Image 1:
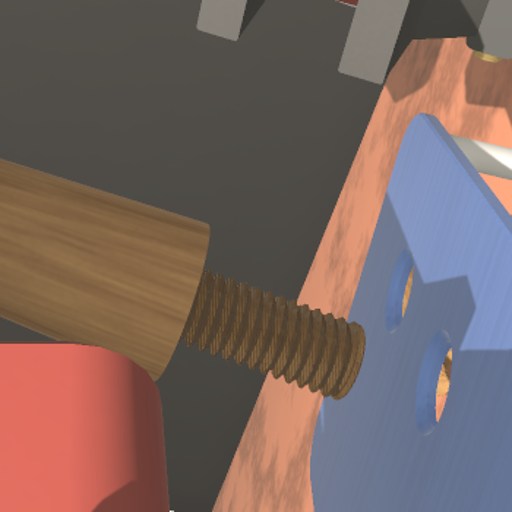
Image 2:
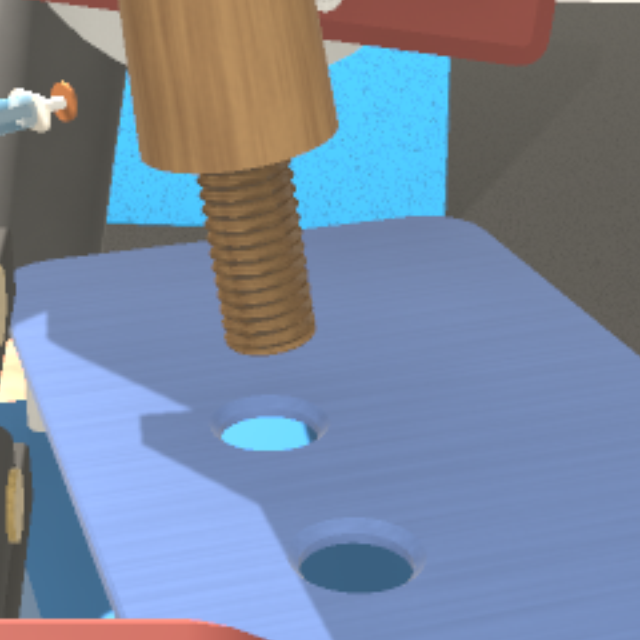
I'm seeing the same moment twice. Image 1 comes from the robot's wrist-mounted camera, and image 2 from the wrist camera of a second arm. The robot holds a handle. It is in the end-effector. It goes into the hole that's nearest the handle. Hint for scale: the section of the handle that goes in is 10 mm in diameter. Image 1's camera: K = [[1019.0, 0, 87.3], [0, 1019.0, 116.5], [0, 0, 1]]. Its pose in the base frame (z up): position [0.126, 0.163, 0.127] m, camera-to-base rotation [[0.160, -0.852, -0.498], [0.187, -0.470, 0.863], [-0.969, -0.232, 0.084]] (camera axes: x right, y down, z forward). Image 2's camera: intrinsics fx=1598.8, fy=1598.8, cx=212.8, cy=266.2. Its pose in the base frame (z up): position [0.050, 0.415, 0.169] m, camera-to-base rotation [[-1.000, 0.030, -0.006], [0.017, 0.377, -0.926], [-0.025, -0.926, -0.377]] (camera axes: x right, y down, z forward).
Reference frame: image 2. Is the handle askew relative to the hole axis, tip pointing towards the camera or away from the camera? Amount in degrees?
0°

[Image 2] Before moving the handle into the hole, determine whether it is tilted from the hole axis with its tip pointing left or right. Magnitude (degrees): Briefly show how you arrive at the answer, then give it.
Tip at x=271, y=336
30 mm back along its center line: x=226, y=61
If it were straight, that would be at x=267, y=58
The difference has a component of 41.2 px left
At about 10.19 px/mm, that's 41.2 / 10.19 = 4.0 mm
Its back end leans asin(4.0 / 30) = 8° that way, so its tip points right
Answer: 8° right

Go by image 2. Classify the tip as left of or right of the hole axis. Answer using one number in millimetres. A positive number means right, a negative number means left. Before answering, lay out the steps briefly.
Tip at x=271, y=336, hole at x=269, y=422
Gap along the axis ≈ 10.1 mm
Pushed straight in, it lands at x=272, y=422
Its miss has a component of 3.0 px right
Scale that way ≈ 9.3 px/mm
Offset = 3.0 / 9.3 = 0.3 mm
Answer: 0.3
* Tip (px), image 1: x=349, y=362
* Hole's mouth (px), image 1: x=432, y=382
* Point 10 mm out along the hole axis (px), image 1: x=351, y=361
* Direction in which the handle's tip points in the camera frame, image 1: [0.94, 0.34, -0.01]
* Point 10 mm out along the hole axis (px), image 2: x=268, y=337
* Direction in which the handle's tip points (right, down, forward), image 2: [0.16, 0.92, 0.37]
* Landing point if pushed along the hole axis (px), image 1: x=431, y=383

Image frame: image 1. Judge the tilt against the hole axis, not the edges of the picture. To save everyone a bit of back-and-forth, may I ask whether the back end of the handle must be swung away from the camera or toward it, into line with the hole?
Away

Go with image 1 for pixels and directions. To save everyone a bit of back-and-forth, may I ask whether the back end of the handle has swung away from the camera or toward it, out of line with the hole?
Toward
